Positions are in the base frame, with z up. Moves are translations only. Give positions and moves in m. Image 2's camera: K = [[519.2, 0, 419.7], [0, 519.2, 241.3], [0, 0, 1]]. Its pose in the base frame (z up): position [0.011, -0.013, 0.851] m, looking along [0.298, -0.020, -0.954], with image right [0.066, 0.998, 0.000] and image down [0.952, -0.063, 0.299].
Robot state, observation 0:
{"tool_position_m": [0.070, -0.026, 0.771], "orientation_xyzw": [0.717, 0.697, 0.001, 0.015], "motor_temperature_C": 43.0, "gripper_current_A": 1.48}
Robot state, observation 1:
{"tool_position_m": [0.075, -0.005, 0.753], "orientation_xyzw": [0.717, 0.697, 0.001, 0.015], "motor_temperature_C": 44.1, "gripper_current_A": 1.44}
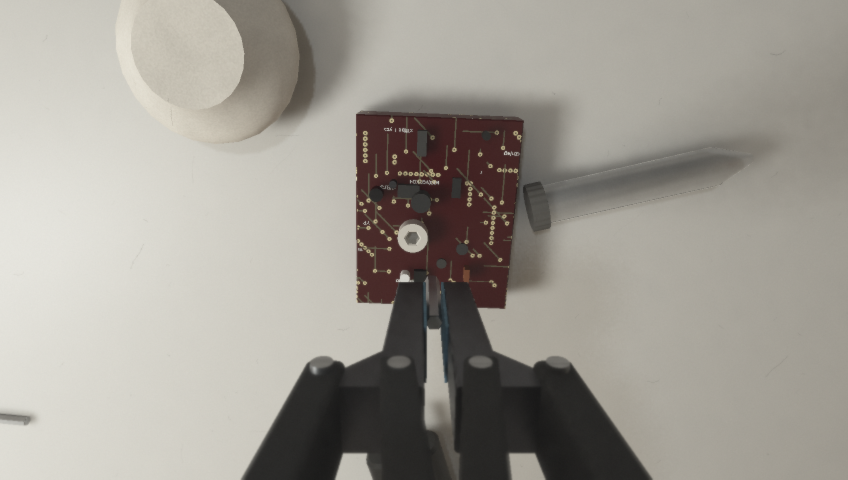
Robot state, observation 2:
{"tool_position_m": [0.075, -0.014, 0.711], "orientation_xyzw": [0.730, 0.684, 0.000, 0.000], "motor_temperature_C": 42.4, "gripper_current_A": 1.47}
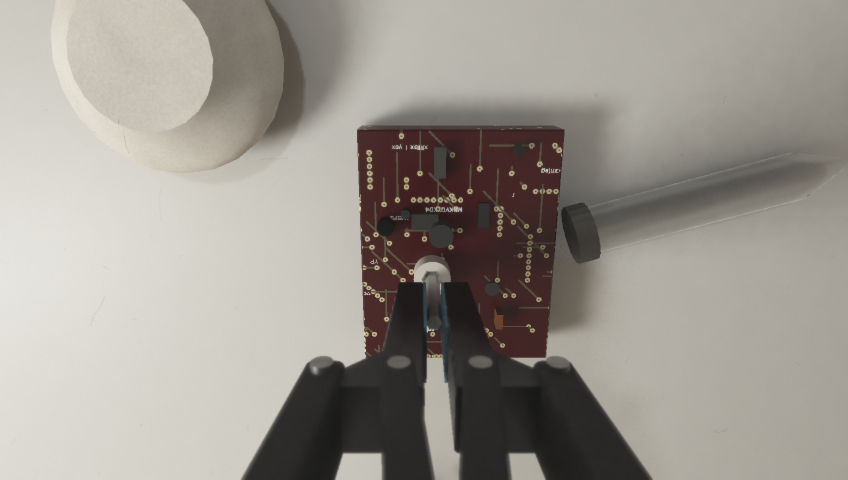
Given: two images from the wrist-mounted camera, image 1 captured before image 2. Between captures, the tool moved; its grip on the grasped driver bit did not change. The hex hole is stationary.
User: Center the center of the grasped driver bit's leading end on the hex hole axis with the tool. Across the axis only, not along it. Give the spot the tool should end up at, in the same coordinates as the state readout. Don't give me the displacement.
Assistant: [0.075, -0.014, 0.711]
